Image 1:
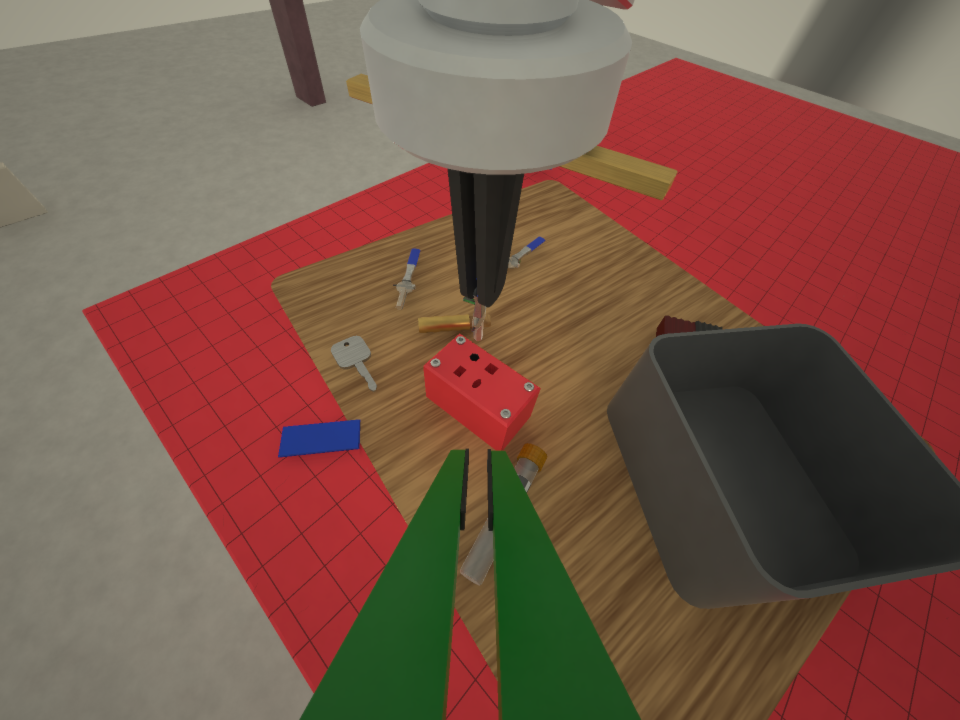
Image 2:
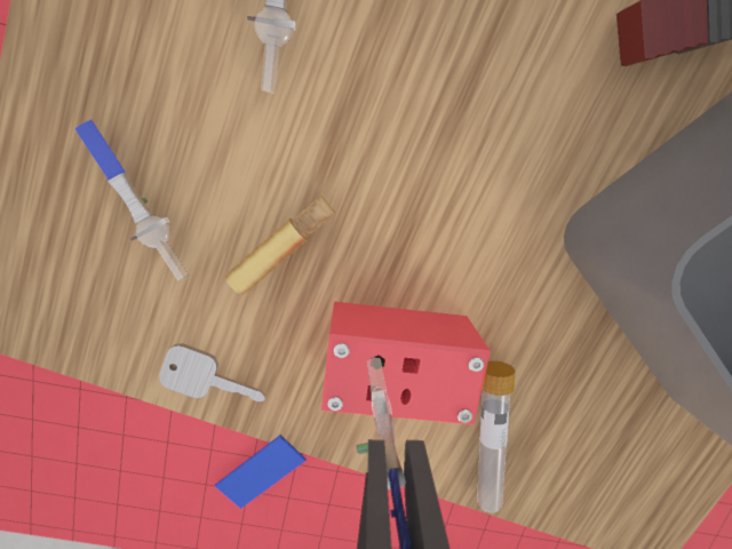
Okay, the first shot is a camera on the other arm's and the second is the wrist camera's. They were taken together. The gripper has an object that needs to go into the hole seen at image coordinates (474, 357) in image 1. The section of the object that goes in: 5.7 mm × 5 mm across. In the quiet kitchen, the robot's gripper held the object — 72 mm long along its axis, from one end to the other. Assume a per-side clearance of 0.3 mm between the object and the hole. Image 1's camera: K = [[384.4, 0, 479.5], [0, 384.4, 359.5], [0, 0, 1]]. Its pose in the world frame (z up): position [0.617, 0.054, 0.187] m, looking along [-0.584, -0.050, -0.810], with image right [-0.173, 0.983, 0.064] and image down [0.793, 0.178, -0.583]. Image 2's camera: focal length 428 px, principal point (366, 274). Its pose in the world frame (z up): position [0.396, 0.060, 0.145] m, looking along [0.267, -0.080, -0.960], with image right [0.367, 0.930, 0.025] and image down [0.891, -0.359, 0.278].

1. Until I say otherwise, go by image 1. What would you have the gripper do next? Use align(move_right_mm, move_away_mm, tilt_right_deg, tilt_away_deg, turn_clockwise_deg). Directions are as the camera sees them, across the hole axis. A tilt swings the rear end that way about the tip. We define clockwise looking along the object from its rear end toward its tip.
align(-1.1, -6.3, 1, 11, 18)

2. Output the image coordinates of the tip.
(478, 337)

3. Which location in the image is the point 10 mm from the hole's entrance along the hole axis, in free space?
(475, 347)

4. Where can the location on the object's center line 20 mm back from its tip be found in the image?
(478, 320)

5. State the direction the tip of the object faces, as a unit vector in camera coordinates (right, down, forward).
[-0.03, 0.42, 0.90]

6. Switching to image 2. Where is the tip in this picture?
(374, 363)

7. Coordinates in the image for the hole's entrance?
(377, 362)

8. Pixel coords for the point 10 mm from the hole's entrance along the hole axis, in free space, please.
(379, 374)

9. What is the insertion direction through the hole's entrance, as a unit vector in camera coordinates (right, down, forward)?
[-0.02, -0.28, 0.96]

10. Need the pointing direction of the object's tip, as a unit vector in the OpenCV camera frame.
[-0.09, -0.44, 0.89]

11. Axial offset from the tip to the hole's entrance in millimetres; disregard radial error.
12.2 mm

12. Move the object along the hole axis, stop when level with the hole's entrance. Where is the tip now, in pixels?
(372, 348)

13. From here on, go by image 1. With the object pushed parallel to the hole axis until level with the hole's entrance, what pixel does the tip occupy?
(476, 349)

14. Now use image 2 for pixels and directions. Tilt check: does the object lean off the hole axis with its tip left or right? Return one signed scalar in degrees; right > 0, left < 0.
-3

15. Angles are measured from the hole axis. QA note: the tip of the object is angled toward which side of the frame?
Left
